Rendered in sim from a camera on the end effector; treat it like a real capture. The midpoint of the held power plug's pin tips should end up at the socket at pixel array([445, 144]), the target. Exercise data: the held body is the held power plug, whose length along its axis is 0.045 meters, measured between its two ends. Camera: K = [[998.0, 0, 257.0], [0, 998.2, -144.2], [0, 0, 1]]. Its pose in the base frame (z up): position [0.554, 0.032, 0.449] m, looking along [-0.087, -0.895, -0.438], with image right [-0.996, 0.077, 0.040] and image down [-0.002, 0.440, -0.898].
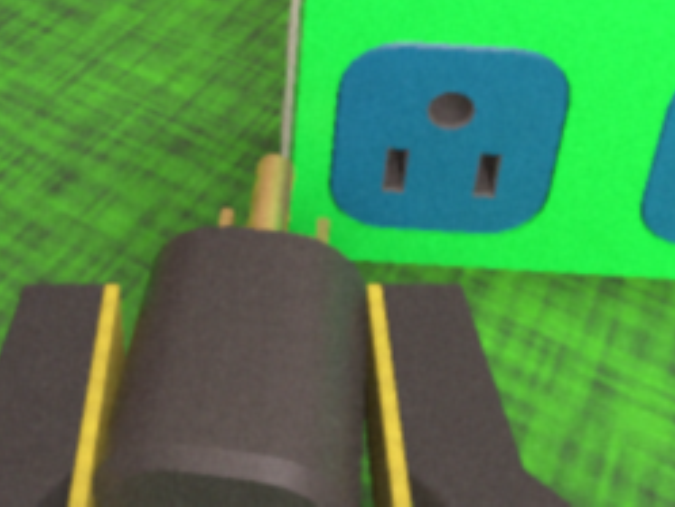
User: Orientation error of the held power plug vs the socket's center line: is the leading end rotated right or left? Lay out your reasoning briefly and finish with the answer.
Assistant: Leading end at (276, 200)
30 mm back along its center line: (244, 411)
If it were straight, that would be at (270, 414)
The difference has a component of 25.4 px left
At about 9.51 px/mm, that's 25.4 / 9.51 = 2.7 mm
Its back end leans asin(2.7 / 30) = 5° that way, so its leading end points right
=> Right
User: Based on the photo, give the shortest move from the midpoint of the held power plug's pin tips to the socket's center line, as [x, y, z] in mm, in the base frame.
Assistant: [-22.7, 2.6, 4.1]
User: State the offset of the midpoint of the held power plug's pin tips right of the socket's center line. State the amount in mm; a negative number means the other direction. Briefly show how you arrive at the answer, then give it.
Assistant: Leading end at (276, 200), socket at (445, 144)
Gap along the axis ≈ 7.9 mm
Pushed straight in, it lands at (277, 158)
Its miss has a component of 169.3 px left
Scale that way ≈ 7.3 px/mm
Offset = 169.3 / 7.3 = 23.2 mm
=> -23.2
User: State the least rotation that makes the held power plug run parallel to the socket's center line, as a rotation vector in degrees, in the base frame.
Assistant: [0, 0, 5]
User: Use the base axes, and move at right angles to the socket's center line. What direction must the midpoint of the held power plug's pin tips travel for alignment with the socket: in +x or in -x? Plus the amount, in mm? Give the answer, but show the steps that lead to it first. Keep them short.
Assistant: Move right ≈ 23.2 mm, along [-0.98, 0.11, 0.15]
Move away from the camera ≈ -0.8 mm, along [-0.14, 0.02, -0.99]
x: 23.2 × -0.98 + -0.8 × -0.14 = -22.6 mm
=> -x, 22.6 mm
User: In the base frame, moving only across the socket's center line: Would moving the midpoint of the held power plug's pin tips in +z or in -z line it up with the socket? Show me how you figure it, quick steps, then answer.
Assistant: Move right ≈ 23.2 mm, along [-0.98, 0.11, 0.15]
Move away from the camera ≈ -0.8 mm, along [-0.14, 0.02, -0.99]
z: 23.2 × 0.15 + -0.8 × -0.99 = 4.3 mm
=> +z
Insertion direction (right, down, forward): [0.04, -0.44, 0.90]
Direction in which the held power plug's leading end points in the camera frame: [0.13, -0.43, 0.89]
